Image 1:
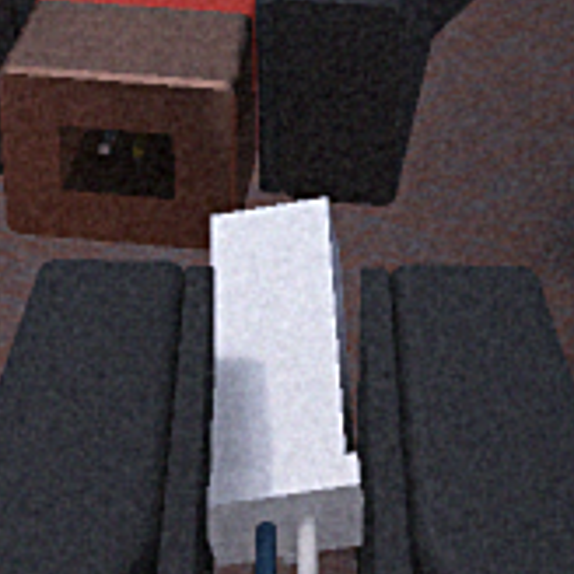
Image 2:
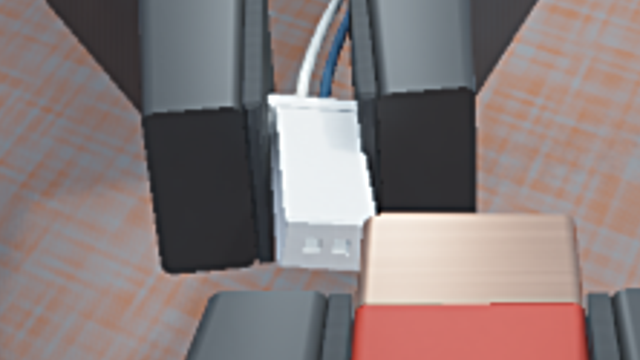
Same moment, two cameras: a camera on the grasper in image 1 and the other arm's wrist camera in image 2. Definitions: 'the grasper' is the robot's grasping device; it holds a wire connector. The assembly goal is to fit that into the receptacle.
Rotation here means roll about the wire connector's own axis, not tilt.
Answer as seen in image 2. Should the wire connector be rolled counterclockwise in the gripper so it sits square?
Yes
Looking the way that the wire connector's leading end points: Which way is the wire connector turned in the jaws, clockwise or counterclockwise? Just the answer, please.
Counterclockwise
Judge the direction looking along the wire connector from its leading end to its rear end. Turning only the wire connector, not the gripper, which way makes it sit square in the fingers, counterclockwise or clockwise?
Counterclockwise
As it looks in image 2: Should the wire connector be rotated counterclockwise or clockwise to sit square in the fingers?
Counterclockwise
